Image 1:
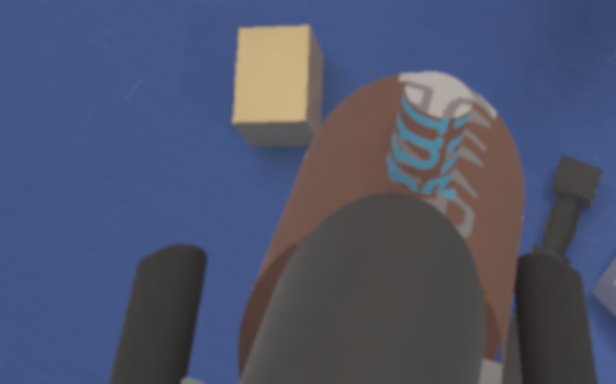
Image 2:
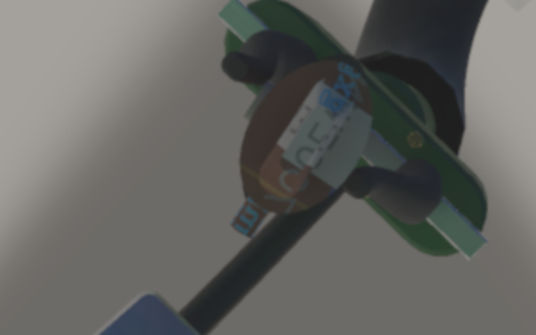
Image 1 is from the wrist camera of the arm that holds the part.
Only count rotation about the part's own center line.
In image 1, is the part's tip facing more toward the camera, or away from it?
away
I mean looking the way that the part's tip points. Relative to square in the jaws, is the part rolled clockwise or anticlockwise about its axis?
clockwise
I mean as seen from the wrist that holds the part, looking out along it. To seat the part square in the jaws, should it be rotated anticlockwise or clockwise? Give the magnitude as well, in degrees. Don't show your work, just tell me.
anticlockwise, 10°
